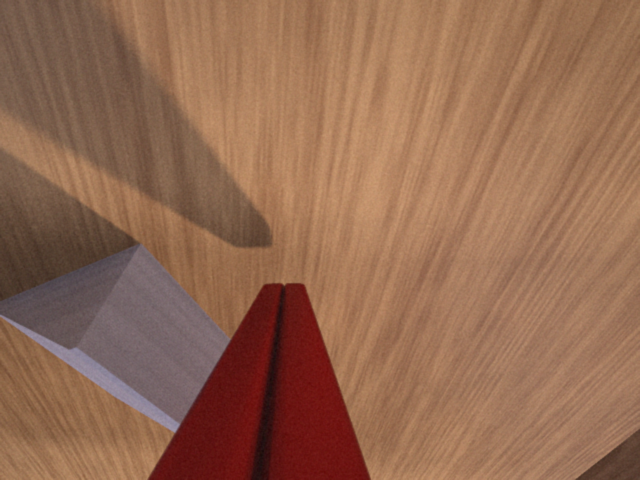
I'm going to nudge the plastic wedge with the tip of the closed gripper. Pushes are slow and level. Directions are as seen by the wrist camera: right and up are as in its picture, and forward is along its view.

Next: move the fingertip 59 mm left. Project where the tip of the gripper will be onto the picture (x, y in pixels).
(63, 289)

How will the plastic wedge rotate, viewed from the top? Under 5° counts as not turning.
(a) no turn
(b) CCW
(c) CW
b
